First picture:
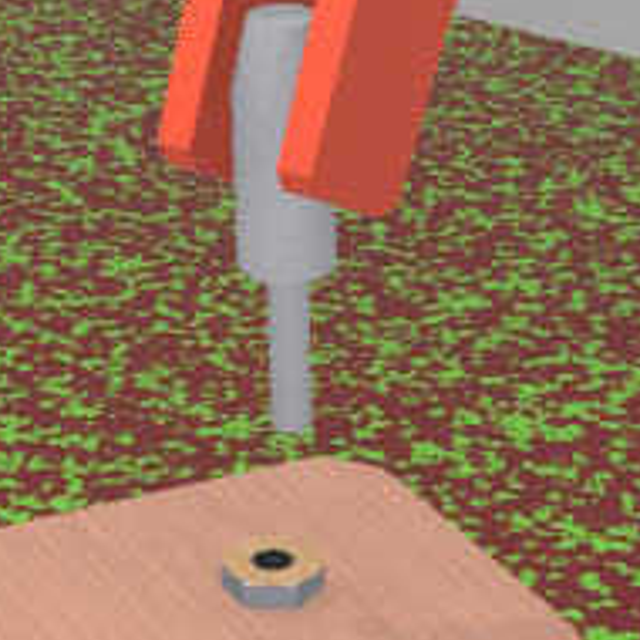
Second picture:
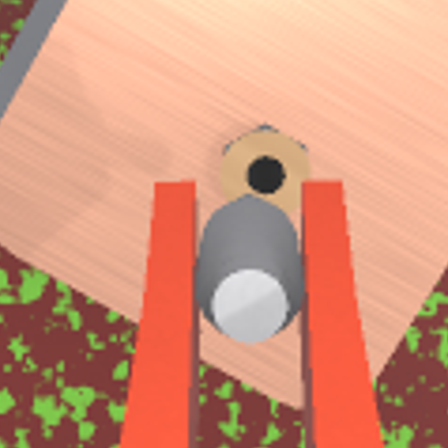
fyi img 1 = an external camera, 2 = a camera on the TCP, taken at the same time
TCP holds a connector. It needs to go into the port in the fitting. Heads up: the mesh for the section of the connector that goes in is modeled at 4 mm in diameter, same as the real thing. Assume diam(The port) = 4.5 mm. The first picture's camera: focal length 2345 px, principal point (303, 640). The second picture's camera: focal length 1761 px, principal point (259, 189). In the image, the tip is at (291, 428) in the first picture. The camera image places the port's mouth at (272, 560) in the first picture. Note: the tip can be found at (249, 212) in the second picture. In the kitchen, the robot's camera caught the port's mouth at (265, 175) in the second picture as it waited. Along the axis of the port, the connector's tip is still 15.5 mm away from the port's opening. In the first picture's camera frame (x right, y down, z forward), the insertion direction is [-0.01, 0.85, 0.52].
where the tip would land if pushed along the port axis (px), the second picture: (248, 177)
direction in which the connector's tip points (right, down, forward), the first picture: [0.02, 0.82, 0.57]

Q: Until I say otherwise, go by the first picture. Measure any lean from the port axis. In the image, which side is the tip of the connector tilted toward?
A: Right
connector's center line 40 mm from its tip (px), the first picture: (280, 37)

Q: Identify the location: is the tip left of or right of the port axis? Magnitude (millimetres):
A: right, 2 mm

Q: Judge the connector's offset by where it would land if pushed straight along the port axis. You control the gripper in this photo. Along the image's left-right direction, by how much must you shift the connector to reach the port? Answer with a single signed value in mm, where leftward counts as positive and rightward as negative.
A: +2 mm

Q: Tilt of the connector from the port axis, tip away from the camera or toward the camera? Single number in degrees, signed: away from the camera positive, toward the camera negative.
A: 3

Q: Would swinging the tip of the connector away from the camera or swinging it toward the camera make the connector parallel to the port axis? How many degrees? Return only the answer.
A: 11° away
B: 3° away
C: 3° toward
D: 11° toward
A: C
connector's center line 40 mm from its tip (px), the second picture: (250, 300)
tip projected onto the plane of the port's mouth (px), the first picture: (290, 564)
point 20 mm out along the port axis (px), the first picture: (274, 383)
